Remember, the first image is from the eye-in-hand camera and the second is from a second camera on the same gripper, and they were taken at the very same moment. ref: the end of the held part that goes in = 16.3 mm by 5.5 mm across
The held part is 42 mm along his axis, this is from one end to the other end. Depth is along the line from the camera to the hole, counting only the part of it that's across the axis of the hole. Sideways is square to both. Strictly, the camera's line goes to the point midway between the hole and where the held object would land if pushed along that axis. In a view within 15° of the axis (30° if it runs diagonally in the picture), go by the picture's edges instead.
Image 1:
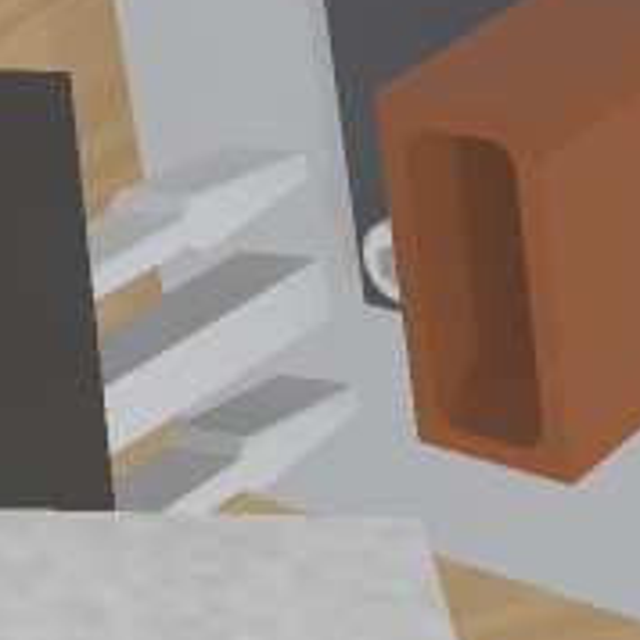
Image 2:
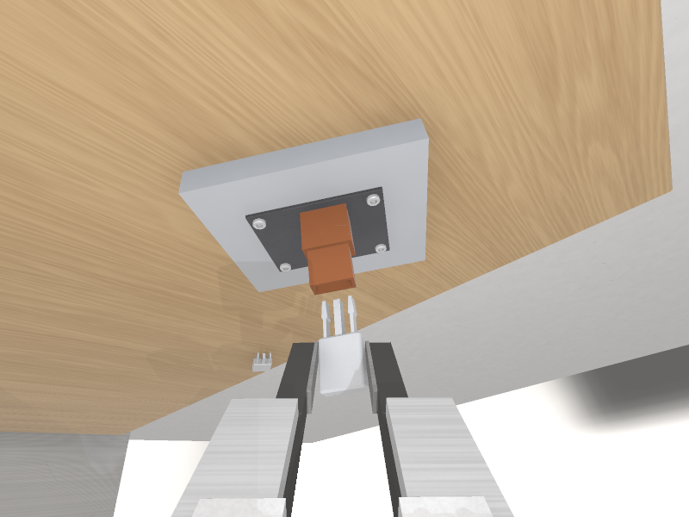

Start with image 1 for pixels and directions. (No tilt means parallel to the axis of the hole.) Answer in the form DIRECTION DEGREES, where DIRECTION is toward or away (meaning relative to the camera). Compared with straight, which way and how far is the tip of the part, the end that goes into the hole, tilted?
away 2

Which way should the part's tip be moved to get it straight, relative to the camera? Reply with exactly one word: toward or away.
toward

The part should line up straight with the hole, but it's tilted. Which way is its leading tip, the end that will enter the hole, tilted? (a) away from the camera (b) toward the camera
a

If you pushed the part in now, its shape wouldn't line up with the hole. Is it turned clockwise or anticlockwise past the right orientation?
It's turned anticlockwise past it.

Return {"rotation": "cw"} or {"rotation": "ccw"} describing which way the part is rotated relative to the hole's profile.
{"rotation": "ccw"}

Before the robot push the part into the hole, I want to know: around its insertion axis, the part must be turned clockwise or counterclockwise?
Clockwise

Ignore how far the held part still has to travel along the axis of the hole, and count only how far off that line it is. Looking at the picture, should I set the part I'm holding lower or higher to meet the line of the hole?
lower

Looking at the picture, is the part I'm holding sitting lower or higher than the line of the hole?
higher

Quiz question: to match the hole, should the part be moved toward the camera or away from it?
Toward it

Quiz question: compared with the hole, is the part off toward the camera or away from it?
Away from it

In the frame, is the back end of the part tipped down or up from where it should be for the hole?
up

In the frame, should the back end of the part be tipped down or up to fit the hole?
down

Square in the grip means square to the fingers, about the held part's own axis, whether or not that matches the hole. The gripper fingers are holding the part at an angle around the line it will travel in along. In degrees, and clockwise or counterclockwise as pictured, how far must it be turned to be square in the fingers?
18 degrees, clockwise

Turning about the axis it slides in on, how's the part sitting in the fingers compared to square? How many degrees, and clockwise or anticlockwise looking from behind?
18 degrees anticlockwise
